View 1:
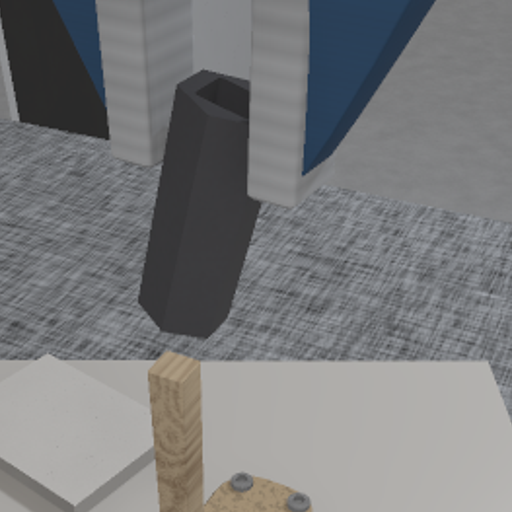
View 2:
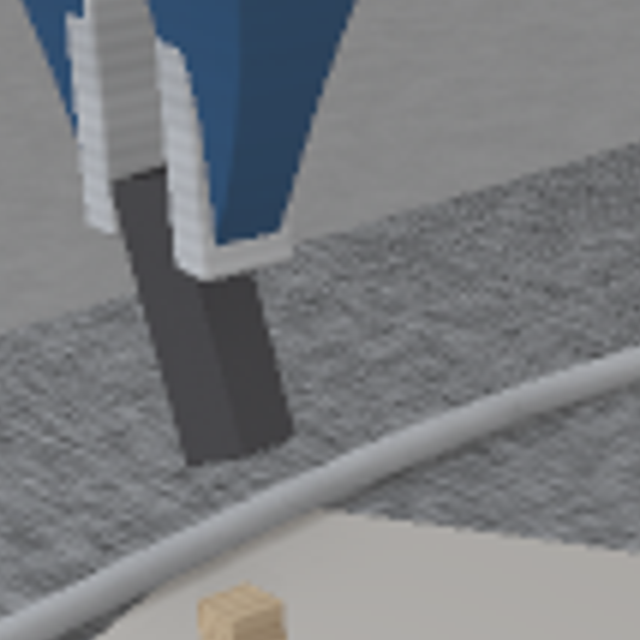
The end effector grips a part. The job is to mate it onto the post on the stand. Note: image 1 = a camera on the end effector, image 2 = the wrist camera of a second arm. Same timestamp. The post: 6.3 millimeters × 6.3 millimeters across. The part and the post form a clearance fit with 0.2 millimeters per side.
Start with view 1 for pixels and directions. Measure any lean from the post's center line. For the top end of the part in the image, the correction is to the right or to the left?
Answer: left

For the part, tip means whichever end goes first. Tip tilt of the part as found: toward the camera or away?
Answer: As found, the tip is tilted 4° away from the camera.

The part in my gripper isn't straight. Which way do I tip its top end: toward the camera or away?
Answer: Away from the camera.

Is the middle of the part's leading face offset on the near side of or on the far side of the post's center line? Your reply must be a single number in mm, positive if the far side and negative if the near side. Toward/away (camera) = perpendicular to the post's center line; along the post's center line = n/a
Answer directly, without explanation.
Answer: -6.3

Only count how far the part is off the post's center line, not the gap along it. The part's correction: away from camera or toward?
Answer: Away from the camera.
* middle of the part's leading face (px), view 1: [183, 311]
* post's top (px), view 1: [174, 366]
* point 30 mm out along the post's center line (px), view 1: [163, 168]
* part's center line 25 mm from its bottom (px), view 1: [227, 125]
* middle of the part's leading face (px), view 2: [239, 446]
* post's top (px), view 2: [239, 601]
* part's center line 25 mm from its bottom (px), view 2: [172, 200]
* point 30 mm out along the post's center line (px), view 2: [214, 309]
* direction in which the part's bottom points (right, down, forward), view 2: [0.27, 0.95, 0.17]
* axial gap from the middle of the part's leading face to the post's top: 13.6 mm
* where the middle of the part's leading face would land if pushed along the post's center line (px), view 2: [249, 573]
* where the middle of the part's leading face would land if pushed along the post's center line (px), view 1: [186, 391]
